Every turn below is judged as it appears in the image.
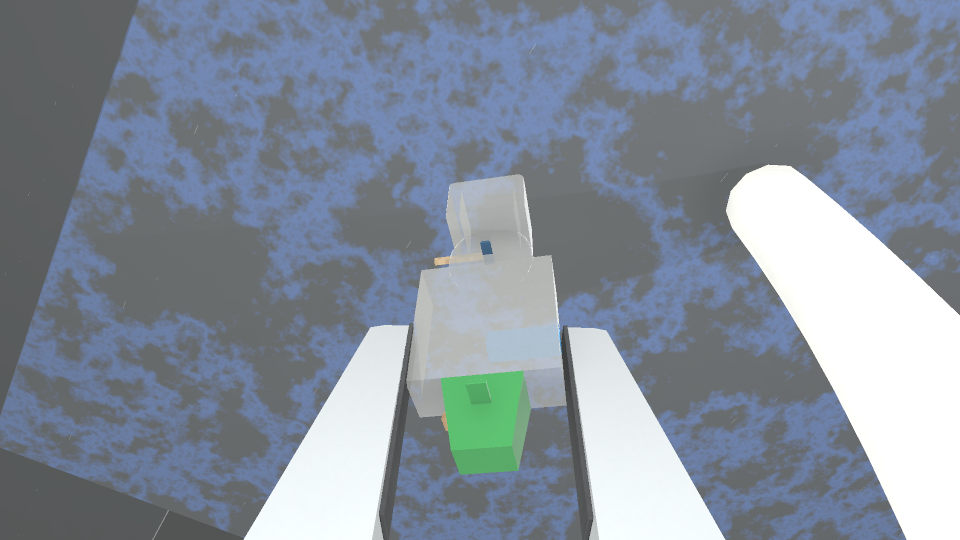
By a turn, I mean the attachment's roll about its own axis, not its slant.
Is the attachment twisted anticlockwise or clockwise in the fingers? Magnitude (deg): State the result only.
10 degrees anticlockwise
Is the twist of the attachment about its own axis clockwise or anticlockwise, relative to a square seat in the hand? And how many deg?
10 degrees anticlockwise
